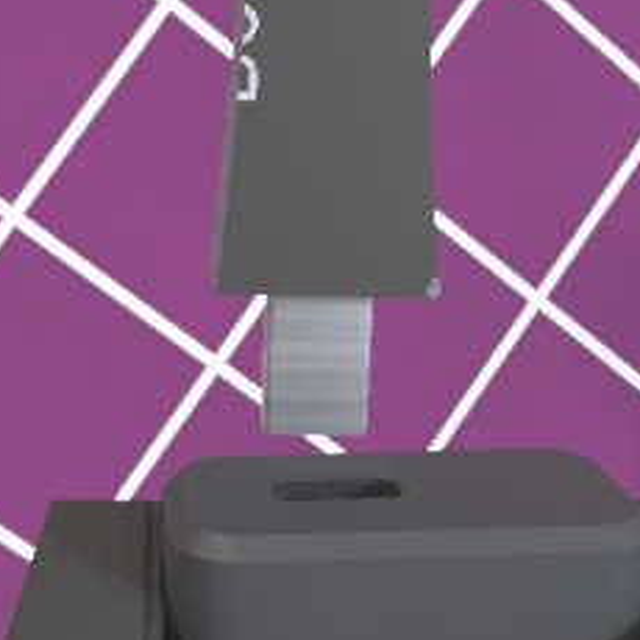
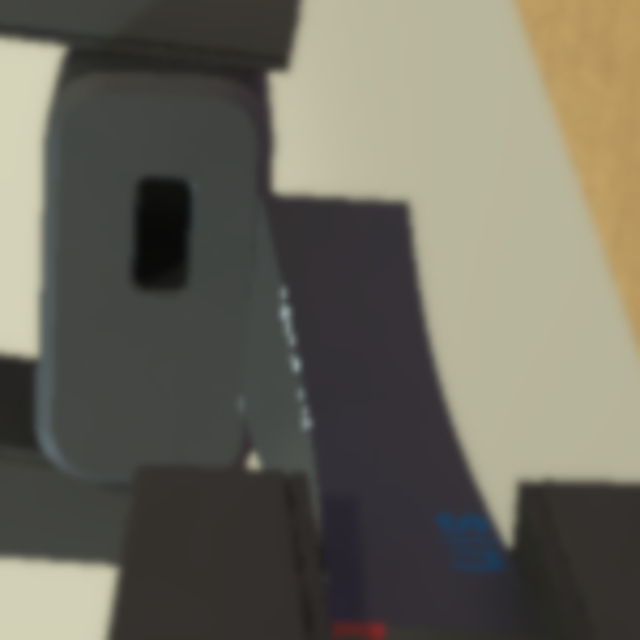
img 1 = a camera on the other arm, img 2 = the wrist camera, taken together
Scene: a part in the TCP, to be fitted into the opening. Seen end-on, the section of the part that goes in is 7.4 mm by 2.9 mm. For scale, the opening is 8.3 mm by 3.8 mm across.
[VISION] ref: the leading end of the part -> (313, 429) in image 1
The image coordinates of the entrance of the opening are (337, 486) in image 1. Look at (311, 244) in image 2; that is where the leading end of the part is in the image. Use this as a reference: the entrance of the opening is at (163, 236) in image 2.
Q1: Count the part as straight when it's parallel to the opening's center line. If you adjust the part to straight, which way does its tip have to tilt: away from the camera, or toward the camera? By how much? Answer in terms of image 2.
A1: Away from the camera, 2 degrees
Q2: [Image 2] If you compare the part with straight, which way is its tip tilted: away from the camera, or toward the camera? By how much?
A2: Toward the camera, 2 degrees
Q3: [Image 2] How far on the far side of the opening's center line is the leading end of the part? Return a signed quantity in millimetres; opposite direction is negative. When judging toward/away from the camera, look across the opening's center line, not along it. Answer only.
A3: 0.7
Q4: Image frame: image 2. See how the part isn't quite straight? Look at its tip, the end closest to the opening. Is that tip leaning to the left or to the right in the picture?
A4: Left
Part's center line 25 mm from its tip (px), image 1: (327, 86)
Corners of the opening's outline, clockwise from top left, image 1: (270, 477), (393, 474), (405, 495), (278, 499)
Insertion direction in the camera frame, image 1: [0.02, 0.98, 0.21]
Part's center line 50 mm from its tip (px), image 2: (388, 614)
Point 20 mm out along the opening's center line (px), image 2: (156, 341)
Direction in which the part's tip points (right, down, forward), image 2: [0.03, -0.29, 0.96]
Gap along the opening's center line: 0.3 mm
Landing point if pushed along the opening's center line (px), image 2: (311, 243)
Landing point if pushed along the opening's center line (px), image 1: (313, 433)
